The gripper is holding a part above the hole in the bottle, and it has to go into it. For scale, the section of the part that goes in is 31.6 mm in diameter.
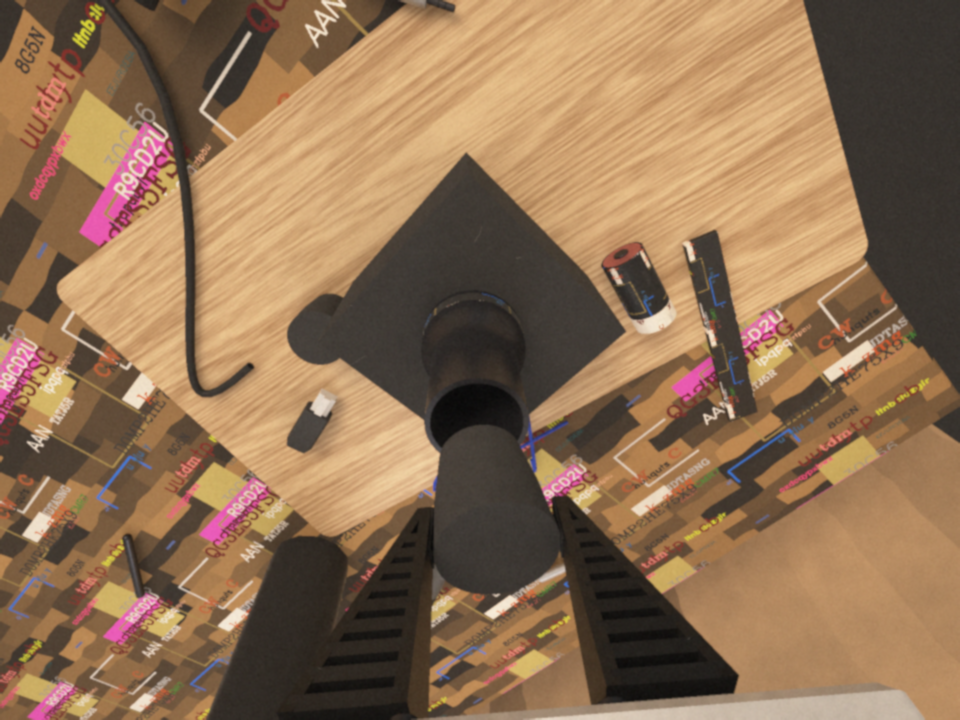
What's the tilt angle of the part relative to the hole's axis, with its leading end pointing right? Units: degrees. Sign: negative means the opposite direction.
-5

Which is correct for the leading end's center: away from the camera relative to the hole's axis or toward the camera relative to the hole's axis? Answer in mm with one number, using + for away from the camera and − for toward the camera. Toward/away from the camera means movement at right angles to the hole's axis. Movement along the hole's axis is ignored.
+5.2

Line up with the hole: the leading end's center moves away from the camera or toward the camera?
Toward

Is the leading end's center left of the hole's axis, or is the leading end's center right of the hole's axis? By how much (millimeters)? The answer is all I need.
Right, 0.6 mm

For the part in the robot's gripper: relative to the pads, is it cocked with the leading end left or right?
Left

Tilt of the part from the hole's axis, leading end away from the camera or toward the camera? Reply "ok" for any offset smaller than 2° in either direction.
ok
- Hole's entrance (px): (476, 423)
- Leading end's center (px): (480, 459)
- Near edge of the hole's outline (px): (474, 383)
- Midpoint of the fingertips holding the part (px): (493, 511)
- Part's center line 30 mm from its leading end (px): (493, 528)
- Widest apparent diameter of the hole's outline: 94 px
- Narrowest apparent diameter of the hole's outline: 77 px
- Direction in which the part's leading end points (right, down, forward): [-0.12, -0.46, 0.88]

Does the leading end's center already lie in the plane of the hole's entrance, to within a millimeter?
No
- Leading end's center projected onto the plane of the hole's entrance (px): (479, 436)
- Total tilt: 5°
